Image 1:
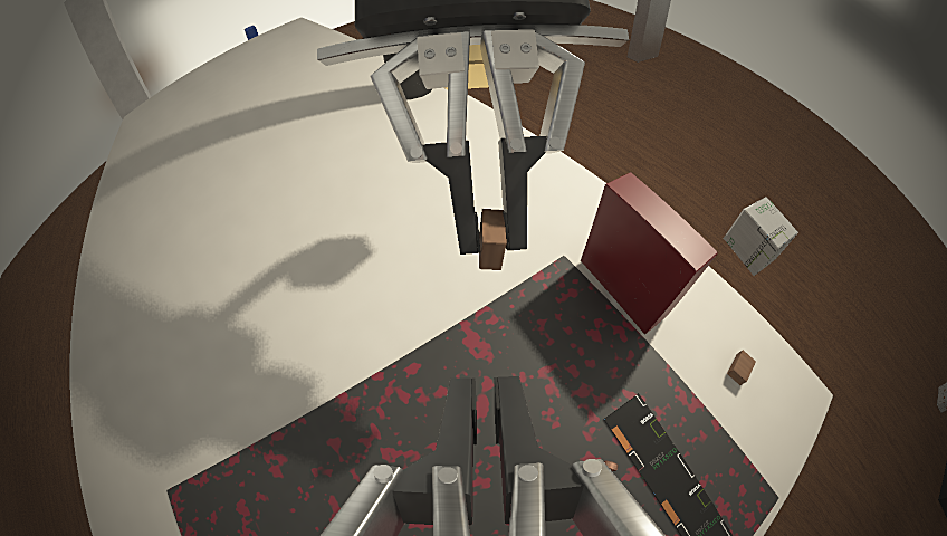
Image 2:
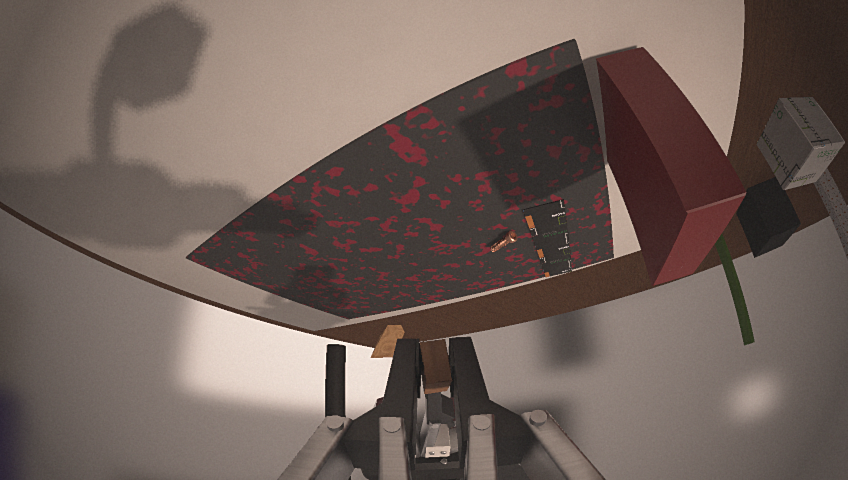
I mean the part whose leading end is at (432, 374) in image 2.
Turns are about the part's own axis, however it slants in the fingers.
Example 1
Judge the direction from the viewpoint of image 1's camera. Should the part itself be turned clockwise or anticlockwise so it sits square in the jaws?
anticlockwise

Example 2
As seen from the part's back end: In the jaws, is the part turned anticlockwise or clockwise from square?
anticlockwise

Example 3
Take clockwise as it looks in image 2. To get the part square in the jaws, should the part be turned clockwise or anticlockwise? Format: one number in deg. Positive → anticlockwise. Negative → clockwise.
-7
